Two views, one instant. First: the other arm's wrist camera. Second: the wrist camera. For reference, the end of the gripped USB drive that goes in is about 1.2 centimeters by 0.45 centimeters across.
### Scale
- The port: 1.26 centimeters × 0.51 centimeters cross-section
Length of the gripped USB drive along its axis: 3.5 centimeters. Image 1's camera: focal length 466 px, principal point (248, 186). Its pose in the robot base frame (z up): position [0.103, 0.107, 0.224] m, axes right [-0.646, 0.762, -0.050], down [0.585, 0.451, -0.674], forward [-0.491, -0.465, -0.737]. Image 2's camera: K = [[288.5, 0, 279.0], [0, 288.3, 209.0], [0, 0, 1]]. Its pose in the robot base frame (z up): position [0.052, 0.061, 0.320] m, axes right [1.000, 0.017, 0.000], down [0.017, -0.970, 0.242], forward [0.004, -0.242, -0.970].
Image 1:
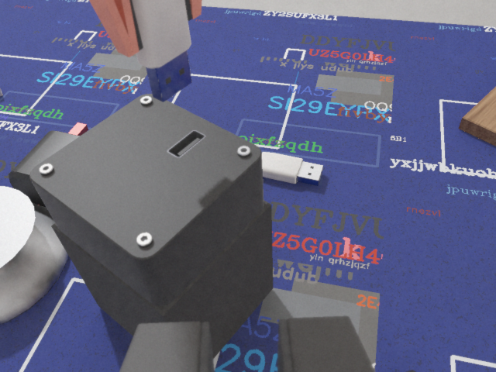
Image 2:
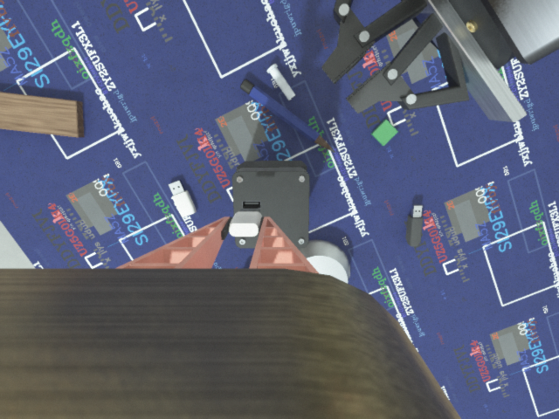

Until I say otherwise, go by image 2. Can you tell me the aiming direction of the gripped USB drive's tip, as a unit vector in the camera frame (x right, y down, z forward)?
[0.00, -0.24, 0.97]
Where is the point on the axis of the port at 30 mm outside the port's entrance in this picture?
(246, 216)
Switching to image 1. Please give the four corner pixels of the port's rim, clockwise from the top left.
(167, 151), (194, 130), (205, 136), (178, 157)
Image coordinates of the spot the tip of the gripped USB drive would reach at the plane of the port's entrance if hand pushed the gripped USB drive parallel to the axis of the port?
(184, 146)
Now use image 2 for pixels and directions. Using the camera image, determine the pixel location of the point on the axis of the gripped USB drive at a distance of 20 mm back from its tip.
(246, 221)
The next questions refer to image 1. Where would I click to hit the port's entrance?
(186, 143)
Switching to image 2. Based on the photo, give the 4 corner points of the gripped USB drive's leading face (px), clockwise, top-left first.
(240, 209), (259, 209), (259, 216), (240, 216)
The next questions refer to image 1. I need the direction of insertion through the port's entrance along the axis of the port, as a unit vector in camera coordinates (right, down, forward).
[0.05, 0.67, 0.74]
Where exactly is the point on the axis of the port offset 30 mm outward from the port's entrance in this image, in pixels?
(170, 64)
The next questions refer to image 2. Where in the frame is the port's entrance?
(251, 204)
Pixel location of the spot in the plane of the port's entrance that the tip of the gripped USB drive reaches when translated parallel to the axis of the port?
(253, 204)
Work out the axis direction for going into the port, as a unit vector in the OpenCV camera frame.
[0.00, -0.24, 0.97]
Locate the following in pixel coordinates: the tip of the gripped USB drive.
(250, 212)
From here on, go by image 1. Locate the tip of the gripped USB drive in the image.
(172, 90)
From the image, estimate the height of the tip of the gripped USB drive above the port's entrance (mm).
22
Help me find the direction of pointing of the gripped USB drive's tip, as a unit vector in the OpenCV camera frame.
[0.05, 0.67, 0.74]
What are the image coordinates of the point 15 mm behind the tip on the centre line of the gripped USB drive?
(163, 43)
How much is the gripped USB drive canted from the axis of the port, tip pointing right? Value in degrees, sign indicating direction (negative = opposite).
0
